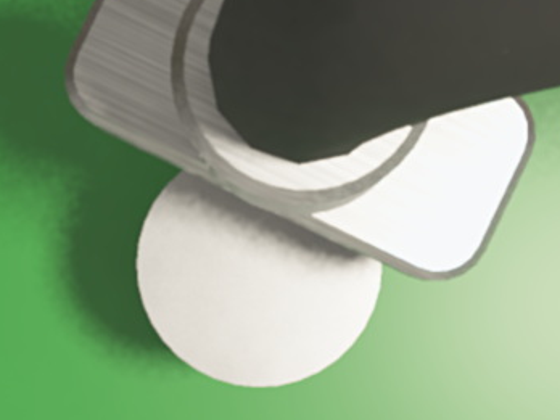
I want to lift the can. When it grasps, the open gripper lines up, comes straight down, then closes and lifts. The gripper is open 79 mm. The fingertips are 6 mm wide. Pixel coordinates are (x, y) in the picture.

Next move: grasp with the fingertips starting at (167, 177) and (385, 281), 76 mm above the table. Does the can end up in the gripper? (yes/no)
yes
